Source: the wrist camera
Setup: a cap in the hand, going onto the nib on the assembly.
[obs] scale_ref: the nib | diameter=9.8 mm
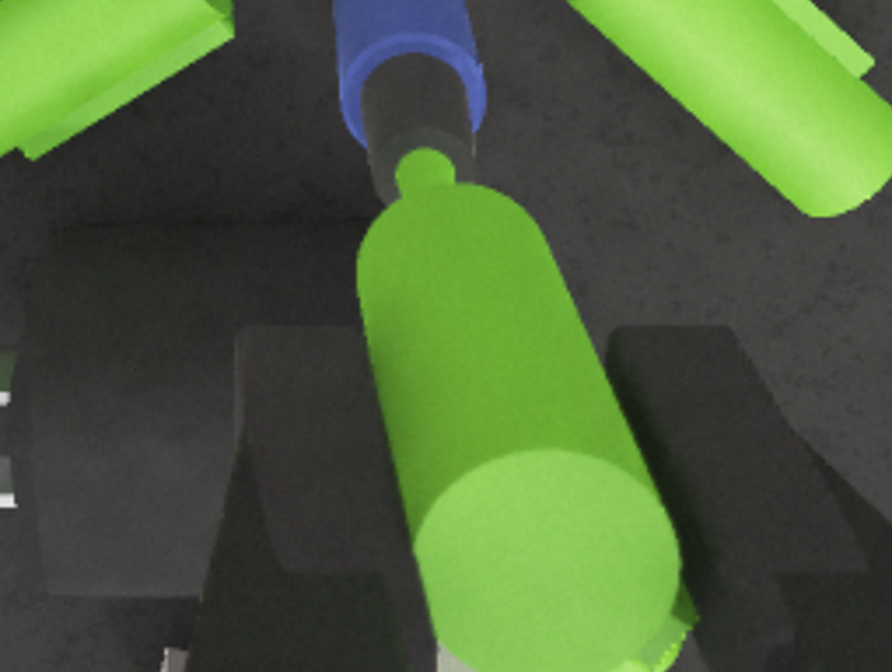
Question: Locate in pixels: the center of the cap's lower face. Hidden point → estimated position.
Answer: [452, 271]
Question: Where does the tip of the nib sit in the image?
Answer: [434, 231]
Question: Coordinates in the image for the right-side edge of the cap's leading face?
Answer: [549, 257]
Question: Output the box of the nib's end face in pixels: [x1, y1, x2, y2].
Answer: [415, 215, 452, 247]
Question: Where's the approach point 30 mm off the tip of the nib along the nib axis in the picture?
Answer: [473, 482]
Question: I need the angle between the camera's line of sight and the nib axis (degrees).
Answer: 31
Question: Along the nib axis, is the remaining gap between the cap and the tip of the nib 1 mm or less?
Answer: no
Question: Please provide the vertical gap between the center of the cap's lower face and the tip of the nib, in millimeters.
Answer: 10.0
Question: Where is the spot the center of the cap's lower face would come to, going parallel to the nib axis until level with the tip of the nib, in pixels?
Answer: [440, 201]
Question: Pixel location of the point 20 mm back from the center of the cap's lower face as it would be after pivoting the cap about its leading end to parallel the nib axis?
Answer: [482, 447]
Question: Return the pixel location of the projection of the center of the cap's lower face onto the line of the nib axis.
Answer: [445, 302]
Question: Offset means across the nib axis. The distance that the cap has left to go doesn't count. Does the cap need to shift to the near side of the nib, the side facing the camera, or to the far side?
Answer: far
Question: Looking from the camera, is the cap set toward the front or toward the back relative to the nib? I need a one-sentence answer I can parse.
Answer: It is set toward the front.
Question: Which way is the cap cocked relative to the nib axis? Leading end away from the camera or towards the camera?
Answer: away
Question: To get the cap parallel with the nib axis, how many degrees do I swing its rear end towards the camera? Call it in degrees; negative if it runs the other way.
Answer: -6
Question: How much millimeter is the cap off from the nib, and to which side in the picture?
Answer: 0.9 mm to the right
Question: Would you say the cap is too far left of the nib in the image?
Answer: No
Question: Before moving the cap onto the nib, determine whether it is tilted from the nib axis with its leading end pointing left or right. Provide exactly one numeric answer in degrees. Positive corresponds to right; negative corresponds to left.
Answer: -3
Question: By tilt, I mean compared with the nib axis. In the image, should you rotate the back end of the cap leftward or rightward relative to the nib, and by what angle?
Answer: Leftward, 3°
